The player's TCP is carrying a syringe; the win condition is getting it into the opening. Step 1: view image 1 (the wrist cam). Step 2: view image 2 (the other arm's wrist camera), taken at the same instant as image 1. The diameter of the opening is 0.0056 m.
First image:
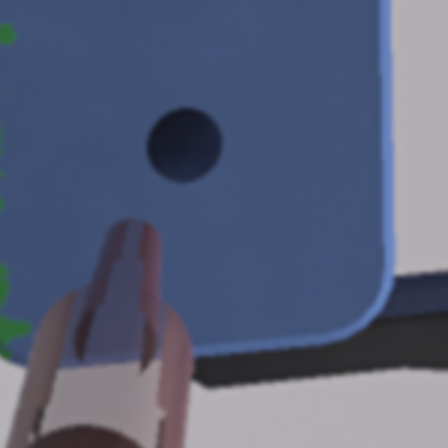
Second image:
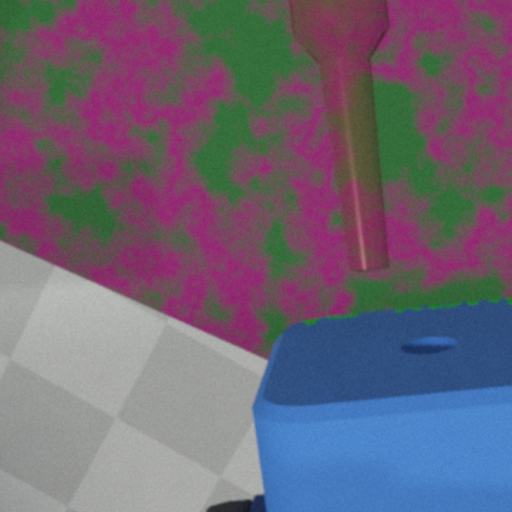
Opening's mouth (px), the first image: [184, 145]
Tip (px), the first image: [132, 246]
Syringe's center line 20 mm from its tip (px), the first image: [116, 336]
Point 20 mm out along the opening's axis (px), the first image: [257, 212]
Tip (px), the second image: [368, 269]
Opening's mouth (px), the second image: [428, 345]
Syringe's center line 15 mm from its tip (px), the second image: [351, 122]
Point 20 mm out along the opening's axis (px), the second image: [407, 142]
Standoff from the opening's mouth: 7 mm
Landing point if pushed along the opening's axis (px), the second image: [376, 334]
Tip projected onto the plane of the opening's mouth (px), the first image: [111, 222]

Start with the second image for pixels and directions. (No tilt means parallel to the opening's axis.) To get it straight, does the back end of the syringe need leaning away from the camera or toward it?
Toward the camera

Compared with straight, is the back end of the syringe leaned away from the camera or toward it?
Away from the camera

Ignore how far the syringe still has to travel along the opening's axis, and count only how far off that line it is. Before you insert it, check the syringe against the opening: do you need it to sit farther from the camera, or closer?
Closer

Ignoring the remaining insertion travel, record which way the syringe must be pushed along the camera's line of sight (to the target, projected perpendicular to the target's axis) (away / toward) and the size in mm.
Toward, 6 mm

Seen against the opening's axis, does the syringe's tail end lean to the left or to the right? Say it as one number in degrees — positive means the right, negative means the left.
-0.2

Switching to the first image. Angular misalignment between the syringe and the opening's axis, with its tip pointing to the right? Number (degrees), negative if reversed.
15.3

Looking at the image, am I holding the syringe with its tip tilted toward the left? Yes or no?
No
